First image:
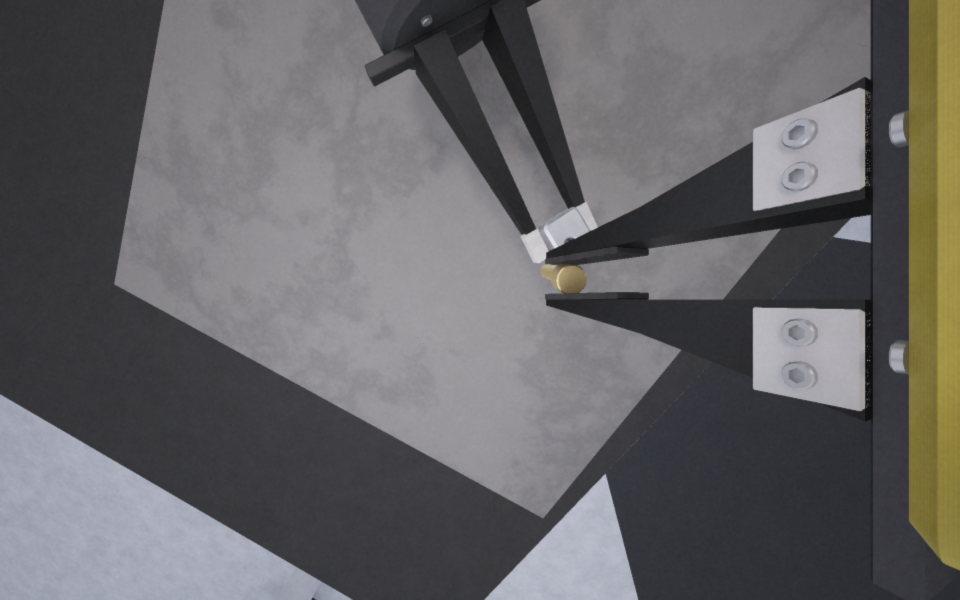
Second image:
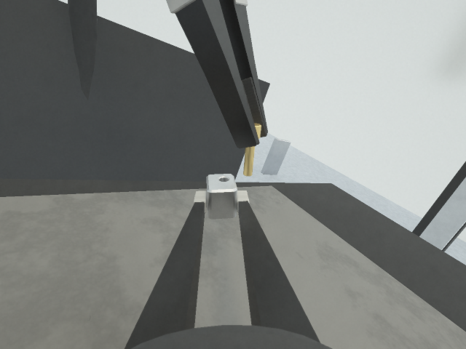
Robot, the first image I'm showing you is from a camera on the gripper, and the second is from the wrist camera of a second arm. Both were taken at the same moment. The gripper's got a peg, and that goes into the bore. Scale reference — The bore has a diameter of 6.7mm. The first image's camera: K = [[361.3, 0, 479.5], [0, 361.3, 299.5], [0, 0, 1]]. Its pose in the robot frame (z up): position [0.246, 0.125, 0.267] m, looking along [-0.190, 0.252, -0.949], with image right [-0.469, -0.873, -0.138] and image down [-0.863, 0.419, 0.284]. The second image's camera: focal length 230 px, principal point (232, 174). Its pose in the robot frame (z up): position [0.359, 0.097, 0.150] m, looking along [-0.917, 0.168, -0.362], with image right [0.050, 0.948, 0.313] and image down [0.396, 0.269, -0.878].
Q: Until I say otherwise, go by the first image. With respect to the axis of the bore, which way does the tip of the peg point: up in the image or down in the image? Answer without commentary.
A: Up
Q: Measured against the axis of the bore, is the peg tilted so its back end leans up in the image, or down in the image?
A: Down
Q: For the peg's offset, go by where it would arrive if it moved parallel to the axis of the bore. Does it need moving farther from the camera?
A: Yes.
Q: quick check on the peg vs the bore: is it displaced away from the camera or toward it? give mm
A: toward the camera, 13 mm
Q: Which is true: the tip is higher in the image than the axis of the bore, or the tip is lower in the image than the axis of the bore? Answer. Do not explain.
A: Lower
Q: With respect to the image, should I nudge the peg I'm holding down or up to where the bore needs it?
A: up
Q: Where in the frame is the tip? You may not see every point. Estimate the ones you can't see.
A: (546, 270)
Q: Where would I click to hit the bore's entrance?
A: (571, 244)
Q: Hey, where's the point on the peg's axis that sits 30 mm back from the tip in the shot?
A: (567, 278)
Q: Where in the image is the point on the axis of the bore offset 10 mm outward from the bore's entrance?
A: (579, 242)
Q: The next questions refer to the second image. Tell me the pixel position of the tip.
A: (247, 174)
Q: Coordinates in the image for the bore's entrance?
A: (223, 179)
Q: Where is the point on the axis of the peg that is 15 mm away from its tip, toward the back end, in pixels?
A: (249, 154)
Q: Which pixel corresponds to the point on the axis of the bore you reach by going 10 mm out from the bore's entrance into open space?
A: (223, 165)
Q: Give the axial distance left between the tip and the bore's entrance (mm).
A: 0 mm
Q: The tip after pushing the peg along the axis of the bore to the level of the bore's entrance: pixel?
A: (247, 175)
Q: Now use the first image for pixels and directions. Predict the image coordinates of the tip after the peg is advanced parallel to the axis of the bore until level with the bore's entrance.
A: (546, 270)
